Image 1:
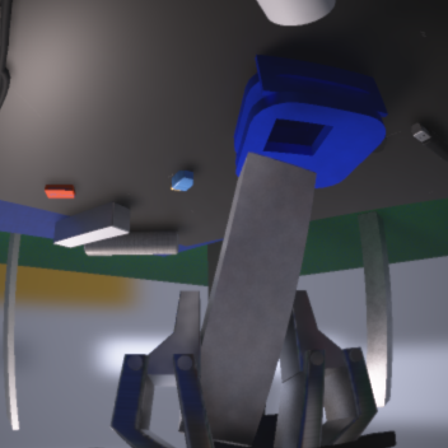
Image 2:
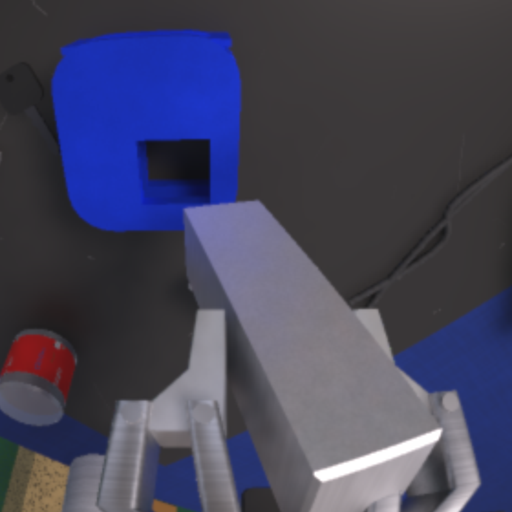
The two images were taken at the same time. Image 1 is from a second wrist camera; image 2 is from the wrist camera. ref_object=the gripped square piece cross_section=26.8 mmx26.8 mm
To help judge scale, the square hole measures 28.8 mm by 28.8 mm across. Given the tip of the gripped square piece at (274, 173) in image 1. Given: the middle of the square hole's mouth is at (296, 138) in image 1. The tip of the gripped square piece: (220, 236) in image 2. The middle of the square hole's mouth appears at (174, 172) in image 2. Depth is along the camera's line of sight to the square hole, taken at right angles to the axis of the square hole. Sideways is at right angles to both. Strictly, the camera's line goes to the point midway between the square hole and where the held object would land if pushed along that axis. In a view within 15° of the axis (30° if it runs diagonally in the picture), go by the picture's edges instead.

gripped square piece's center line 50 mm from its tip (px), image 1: (249, 293)
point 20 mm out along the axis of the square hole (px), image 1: (302, 173)
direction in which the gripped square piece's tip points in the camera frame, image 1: [0.25, -0.97, 0.05]
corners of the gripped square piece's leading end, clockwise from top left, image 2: (186, 209), (254, 202), (251, 261), (188, 270)
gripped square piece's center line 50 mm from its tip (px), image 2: (270, 322)
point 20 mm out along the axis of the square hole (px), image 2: (170, 195)
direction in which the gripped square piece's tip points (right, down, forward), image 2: [-0.25, -0.58, 0.78]
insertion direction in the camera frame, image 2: [0.00, -0.66, 0.75]
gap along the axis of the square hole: 28 mm
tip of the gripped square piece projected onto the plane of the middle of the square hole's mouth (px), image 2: (219, 200)
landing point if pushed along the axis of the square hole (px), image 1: (267, 120)
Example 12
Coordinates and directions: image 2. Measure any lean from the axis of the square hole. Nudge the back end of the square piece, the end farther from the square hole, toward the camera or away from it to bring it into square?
Away from it
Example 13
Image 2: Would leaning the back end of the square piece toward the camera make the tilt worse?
Yes
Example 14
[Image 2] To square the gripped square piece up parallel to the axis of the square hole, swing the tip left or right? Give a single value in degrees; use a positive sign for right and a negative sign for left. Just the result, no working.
14
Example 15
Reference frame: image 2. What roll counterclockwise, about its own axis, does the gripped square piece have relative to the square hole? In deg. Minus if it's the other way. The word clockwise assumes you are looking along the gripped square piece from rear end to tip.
0
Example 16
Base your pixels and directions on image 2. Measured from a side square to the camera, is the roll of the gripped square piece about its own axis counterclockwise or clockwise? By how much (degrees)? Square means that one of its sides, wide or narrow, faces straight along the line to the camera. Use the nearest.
clockwise, 27 degrees
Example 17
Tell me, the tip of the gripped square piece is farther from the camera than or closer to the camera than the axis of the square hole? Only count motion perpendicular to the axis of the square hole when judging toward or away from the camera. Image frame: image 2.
farther
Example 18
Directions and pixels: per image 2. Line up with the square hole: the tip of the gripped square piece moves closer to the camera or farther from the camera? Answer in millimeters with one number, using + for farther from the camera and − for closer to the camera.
-12
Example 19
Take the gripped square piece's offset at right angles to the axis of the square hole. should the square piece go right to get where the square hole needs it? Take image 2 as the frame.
no
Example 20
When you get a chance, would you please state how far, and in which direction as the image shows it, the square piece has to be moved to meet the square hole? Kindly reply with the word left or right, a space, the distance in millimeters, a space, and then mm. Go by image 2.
left 19 mm
